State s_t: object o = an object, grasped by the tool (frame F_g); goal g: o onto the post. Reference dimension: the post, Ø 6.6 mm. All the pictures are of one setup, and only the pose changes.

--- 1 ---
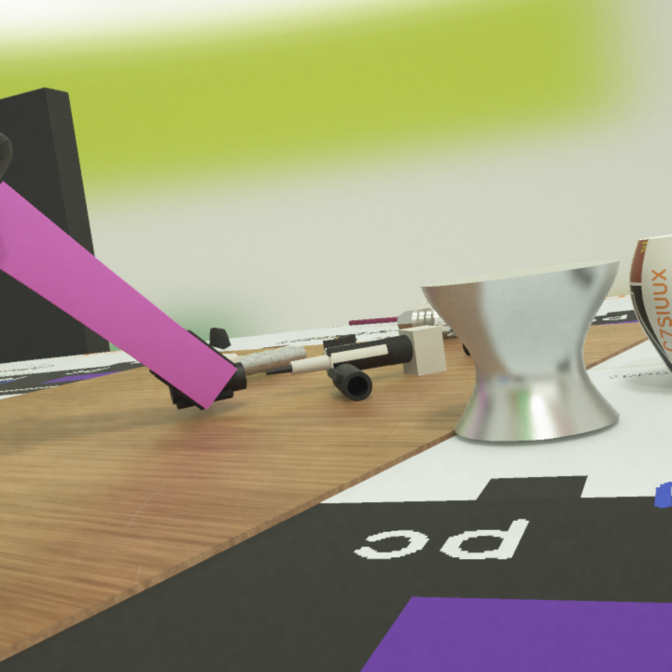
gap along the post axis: 10.5 mm

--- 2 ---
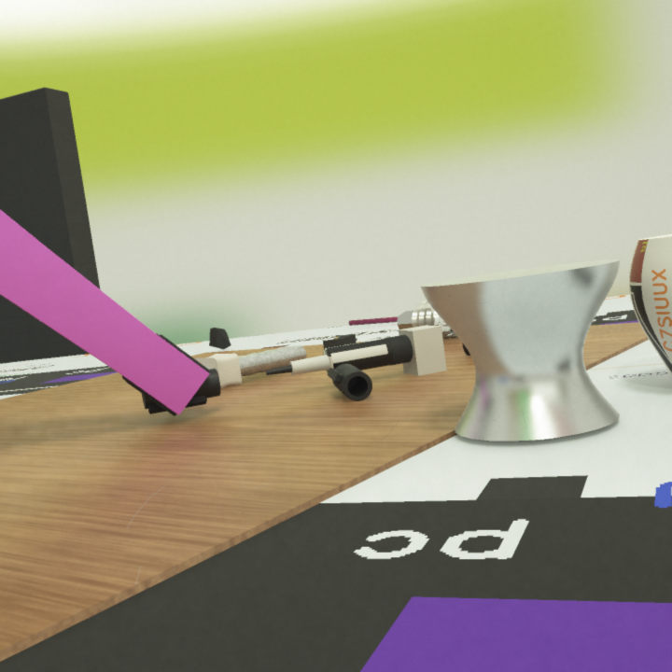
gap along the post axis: 21.9 mm

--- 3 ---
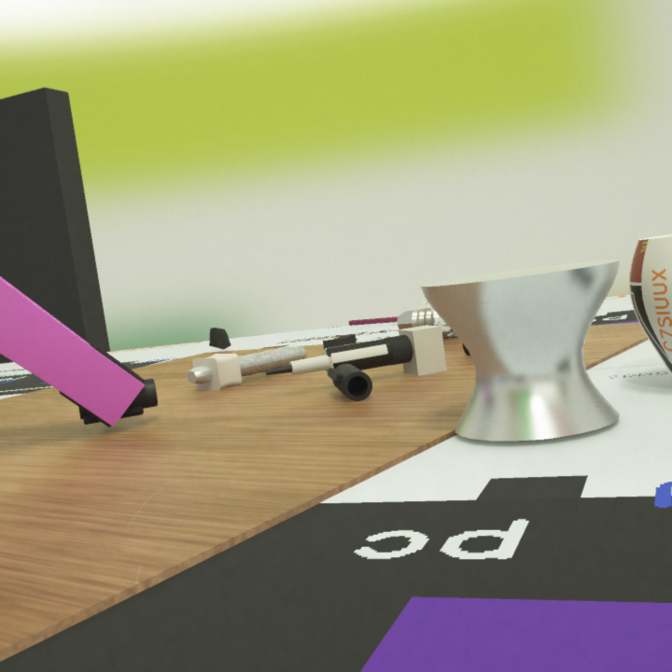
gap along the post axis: 47.2 mm

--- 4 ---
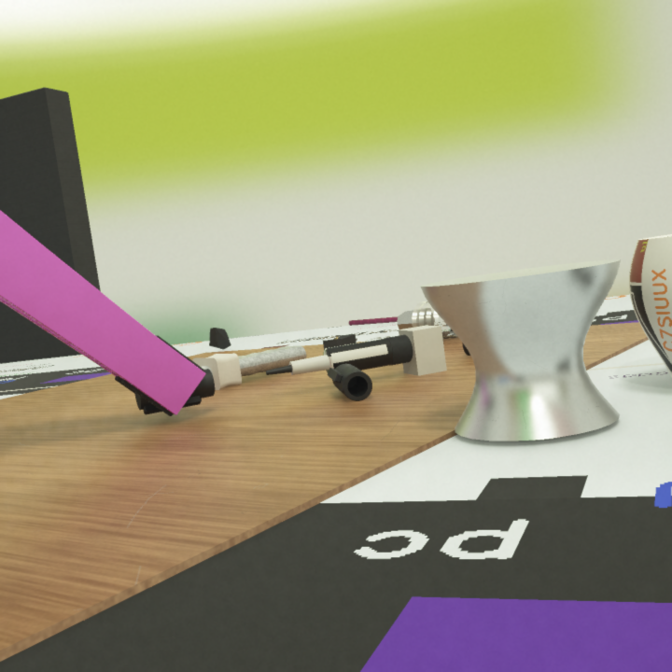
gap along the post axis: 24.1 mm

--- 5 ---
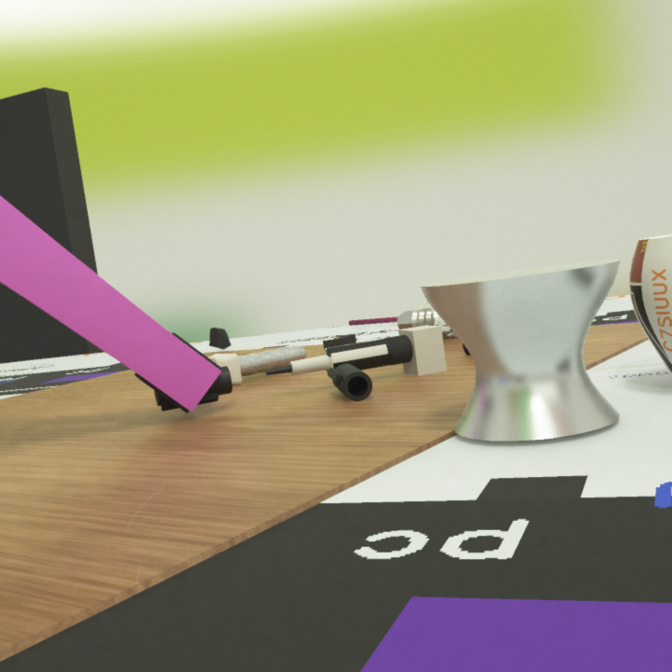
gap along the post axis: 16.4 mm

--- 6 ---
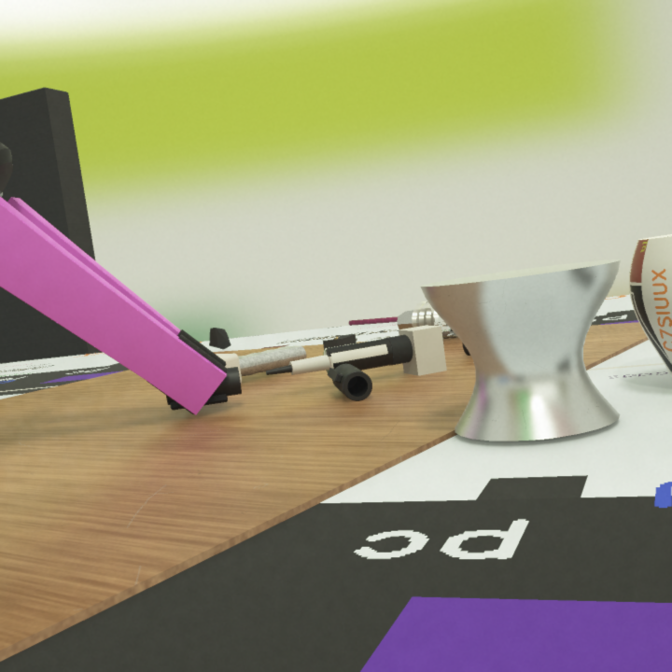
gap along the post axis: 12.1 mm

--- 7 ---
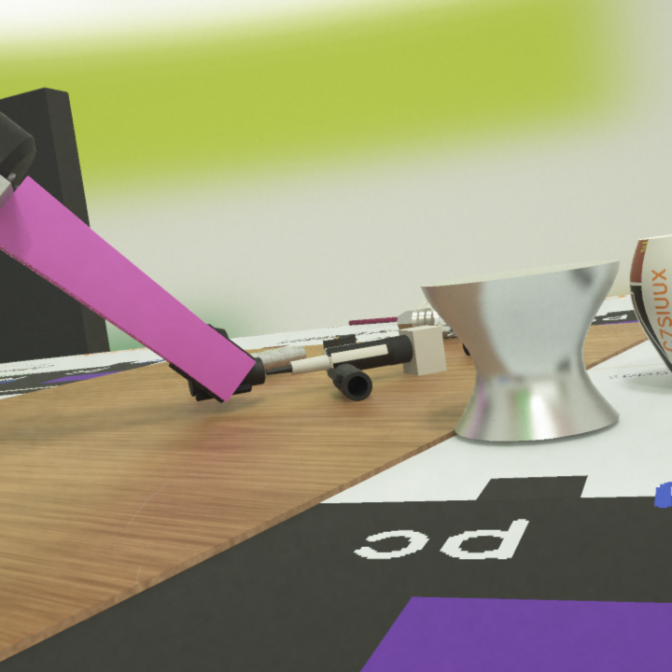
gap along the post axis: 1.9 mm
